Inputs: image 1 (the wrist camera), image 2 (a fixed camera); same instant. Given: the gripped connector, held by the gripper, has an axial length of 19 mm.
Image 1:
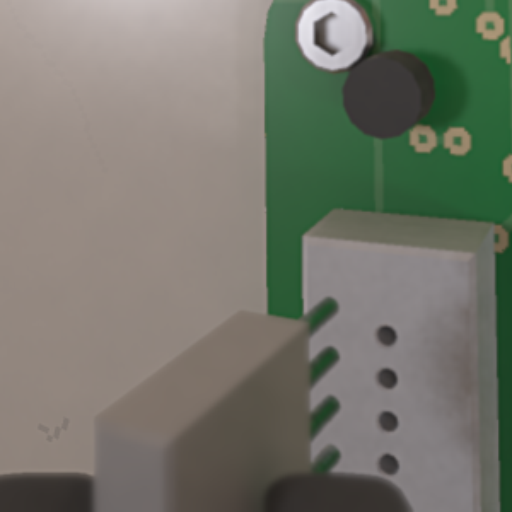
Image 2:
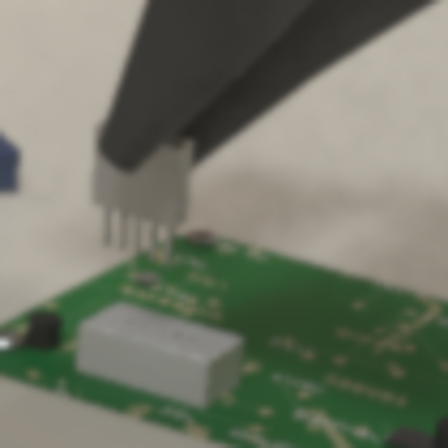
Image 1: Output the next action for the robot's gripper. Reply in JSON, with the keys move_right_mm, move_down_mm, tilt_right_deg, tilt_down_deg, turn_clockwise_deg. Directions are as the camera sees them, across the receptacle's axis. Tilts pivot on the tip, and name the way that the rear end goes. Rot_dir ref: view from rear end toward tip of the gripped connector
{"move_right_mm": 0.4, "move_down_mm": 5.1, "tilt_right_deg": 6, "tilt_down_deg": -1, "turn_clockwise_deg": -1}
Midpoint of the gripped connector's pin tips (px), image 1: (331, 405)
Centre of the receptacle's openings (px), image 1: (387, 422)
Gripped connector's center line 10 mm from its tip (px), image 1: (243, 498)
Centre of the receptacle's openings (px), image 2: (162, 329)
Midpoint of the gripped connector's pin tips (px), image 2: (136, 254)
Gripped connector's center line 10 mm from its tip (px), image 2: (140, 191)
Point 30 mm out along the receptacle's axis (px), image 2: (182, 132)
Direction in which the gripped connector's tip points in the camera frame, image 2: [-0.13, 0.88, 0.45]
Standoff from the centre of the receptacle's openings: 10.4 mm
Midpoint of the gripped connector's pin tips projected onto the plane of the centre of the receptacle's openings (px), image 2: (130, 321)
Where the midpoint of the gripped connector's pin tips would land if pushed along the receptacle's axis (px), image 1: (380, 335)

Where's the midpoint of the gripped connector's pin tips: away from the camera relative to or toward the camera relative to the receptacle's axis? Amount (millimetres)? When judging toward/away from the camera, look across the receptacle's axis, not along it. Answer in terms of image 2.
Away, 2.1 mm

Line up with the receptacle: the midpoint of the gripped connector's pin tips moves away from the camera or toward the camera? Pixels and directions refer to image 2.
Toward

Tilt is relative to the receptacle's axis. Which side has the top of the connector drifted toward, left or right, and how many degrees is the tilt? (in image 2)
Left, 2°

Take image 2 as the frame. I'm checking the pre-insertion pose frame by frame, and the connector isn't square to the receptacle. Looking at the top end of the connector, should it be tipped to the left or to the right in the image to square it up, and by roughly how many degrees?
To the right, about 2°
